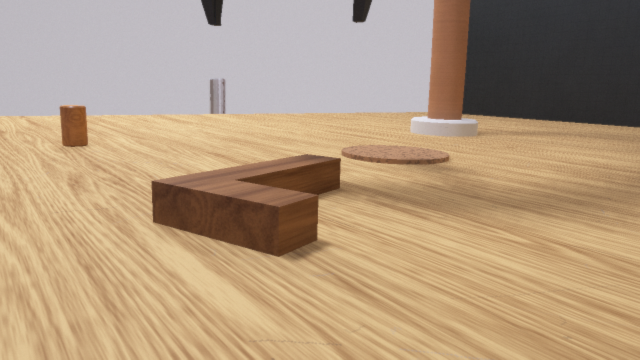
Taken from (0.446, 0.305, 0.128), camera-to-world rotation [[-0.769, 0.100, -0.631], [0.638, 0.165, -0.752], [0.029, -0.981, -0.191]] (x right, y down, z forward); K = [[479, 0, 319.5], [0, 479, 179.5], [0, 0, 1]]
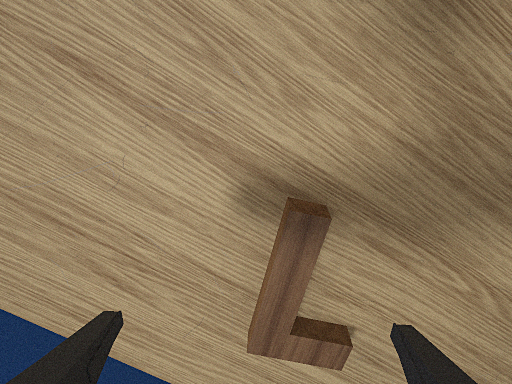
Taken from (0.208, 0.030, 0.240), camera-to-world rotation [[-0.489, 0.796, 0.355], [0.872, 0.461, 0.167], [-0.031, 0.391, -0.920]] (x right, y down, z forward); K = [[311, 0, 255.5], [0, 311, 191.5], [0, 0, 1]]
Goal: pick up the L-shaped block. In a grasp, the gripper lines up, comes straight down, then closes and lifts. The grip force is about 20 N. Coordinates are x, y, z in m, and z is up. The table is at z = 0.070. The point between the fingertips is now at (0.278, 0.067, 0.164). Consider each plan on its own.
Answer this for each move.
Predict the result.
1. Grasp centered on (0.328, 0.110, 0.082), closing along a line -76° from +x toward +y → It's held firmly, and lifts cleanly.
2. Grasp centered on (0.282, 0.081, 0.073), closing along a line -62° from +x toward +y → It's held firmly, and lifts cleanly.
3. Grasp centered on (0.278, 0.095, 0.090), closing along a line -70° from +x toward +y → The fingers miss it, and close on air.
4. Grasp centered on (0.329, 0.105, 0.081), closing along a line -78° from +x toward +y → It's held firmly, and lifts cleanly.
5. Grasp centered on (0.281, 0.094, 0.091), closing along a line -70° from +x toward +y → The fingers miss it, and close on air.
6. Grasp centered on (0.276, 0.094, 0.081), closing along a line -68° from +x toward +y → It's held firmly, and lifts cleanly.
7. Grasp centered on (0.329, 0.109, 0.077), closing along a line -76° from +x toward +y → It's held firmly, and lifts cleanly.
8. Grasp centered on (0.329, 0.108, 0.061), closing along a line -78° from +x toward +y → A finger hits the table on the way in.
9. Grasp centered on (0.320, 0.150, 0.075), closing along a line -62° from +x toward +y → A finger hits the L-shaped block on the way in.
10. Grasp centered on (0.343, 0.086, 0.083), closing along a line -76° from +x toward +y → It's held firmly, and lifts cleanly.
